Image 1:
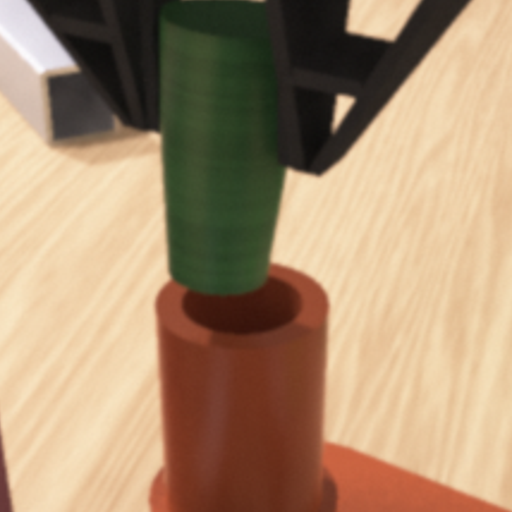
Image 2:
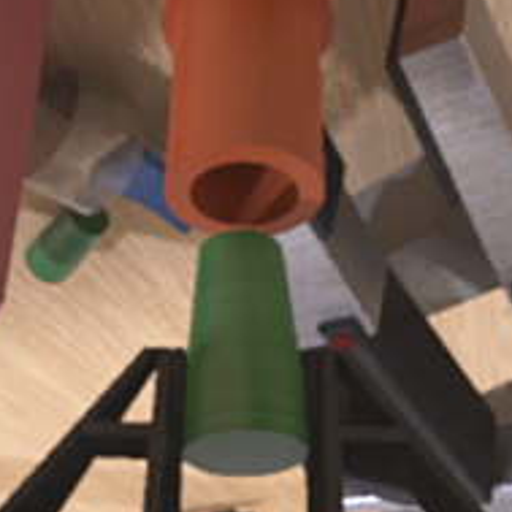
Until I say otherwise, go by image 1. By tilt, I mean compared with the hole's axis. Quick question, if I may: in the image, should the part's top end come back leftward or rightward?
It should come back 4.3° leftward.
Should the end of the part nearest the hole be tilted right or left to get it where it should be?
right
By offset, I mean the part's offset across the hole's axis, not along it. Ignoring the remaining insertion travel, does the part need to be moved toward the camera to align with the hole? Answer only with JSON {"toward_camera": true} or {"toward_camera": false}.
{"toward_camera": false}
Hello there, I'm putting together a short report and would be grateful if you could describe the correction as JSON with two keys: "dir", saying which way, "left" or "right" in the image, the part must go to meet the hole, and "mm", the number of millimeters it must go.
{"dir": "right", "mm": 3}
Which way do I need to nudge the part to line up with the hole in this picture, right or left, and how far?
Right, 3 mm
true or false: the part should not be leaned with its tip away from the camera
false
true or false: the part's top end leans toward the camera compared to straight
false
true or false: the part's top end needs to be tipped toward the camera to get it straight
true
